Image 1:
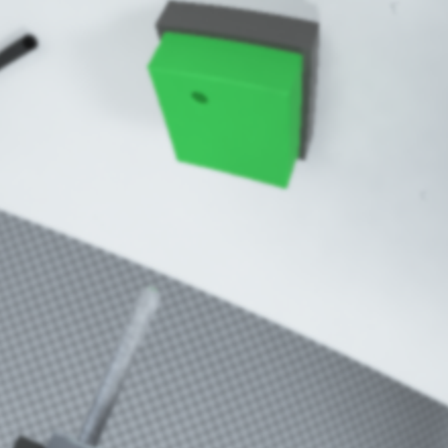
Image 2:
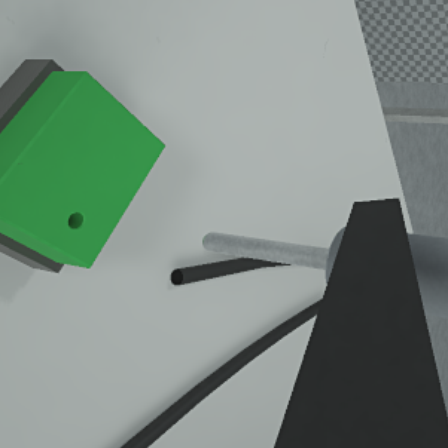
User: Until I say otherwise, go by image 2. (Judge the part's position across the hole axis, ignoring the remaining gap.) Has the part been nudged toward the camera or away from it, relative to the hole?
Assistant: Toward it
